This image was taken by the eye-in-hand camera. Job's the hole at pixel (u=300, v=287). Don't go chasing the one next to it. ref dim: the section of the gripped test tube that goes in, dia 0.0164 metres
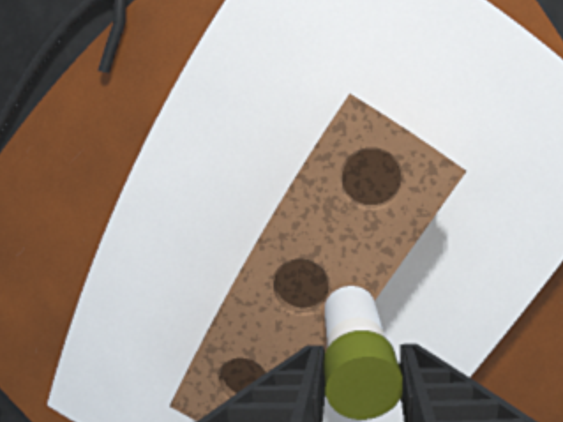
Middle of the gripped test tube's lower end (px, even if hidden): [349, 307]
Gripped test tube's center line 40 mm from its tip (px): [363, 380]
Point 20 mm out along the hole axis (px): [293, 310]
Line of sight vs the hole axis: 20°
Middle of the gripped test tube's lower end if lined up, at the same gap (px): [299, 290]
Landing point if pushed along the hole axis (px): [349, 305]
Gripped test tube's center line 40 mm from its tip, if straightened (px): [347, 365]

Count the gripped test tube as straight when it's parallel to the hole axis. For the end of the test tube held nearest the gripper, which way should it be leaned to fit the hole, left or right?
left

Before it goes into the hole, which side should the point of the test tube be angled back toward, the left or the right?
It should be angled back toward the right.

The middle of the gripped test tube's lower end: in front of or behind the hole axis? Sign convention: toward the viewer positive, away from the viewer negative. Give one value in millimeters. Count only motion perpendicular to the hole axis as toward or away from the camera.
-2.9

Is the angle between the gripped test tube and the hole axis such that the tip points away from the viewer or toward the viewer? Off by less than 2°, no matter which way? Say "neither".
Toward

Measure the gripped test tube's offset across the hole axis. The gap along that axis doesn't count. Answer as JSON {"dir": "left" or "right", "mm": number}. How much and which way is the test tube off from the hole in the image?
{"dir": "right", "mm": 16.8}

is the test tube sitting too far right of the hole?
yes
